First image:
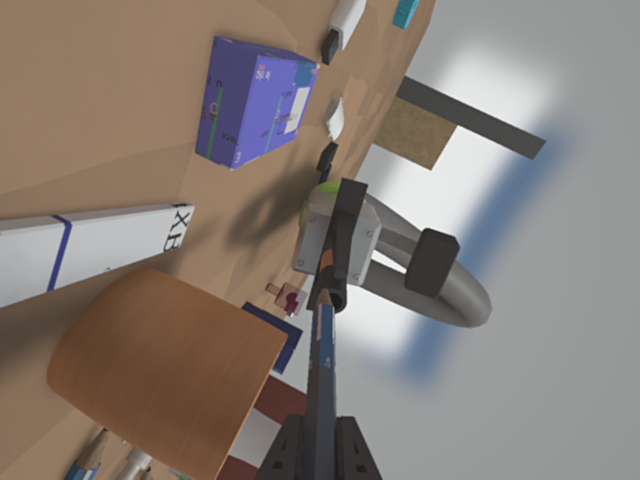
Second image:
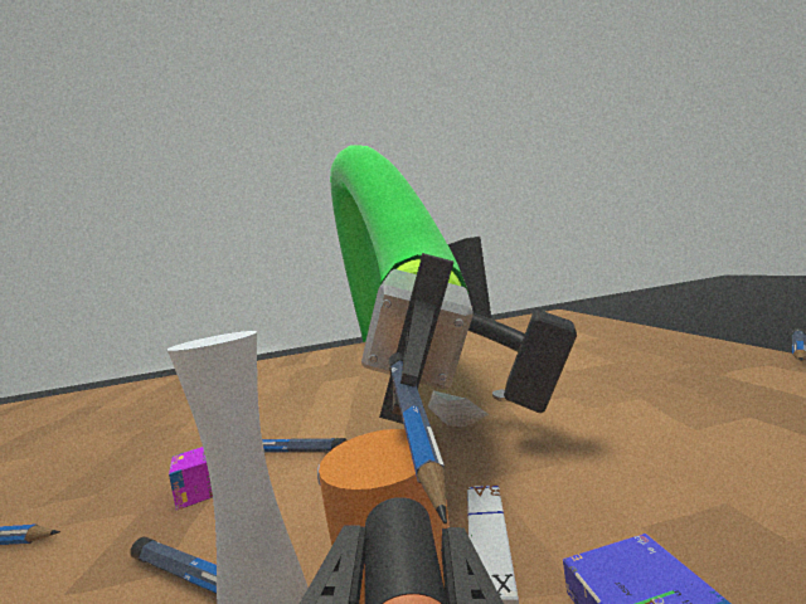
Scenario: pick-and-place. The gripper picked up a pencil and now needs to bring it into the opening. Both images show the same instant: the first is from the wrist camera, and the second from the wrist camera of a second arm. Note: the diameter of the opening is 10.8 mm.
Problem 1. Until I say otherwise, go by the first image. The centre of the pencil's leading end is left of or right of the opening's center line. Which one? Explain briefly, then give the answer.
Leading end at (324, 284), opening at (331, 301)
Gap along the axis ≈ 6.4 mm
Pushed straight in, it lands at (325, 277)
Its miss has a component of 8.0 px left
Scale that way ≈ 2.05 px/mm
Offset = 8.0 / 2.05 = 3.9 mm
Answer: Left

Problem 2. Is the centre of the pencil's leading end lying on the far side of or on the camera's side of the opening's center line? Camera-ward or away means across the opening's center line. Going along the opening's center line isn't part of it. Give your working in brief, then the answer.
The first image: leading end at (324, 284), opening at (331, 301)
The second image: leading end at (445, 522), opening at (397, 525)
Let g be the gap along the axis, d the offset away from the first image's camera, and s the offset to the right in the first image
s ≈ -3.9 mm
In the first image it looks -7.4 mm out along the axis: 0.6 g + 0.8 d + 0.02 s = -7.4
In the second image it looks 12.3 mm across the axis (right is positive): -0.96 d + 0.28 s = 12.3
Solving: g = 6.4 mm, d = -14.0 mm
Answer: Camera's side

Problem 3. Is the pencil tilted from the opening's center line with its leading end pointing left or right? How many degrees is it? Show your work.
Leading end at (324, 284)
50 mm back along its center line: (321, 382)
If it were straight, that would be at (315, 375)
The difference has a component of 6.7 px right
At about 3.17 px/mm, that's 6.7 / 3.17 = 2.1 mm
Its rear end leans asin(2.1 / 50) = 2° that way, so its leading end points left
Answer: Left, 2°

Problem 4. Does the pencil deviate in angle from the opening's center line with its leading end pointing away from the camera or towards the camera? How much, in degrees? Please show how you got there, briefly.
Leading end at (324, 284)
50 mm back along its center line: (321, 382)
If it were straight, that would be at (315, 375)
The difference has a component of 6.9 px away from the camera
At about 2.26 px/mm, that's 6.9 / 2.26 = 3.1 mm
Its rear end leans asin(3.1 / 50) = 4° that way, so its leading end points towards the camera
Answer: Towards, 4°

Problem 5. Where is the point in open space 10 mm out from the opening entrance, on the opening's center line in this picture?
(330, 314)

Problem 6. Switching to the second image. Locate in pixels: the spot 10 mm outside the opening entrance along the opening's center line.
(394, 494)

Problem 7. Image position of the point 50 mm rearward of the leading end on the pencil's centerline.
(412, 412)

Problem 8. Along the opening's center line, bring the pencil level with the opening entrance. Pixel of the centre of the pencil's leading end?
(450, 543)

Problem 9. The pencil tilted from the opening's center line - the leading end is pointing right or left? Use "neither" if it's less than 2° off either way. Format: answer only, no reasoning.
Right

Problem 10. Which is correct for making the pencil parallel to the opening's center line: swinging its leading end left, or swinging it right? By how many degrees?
Left, 2°
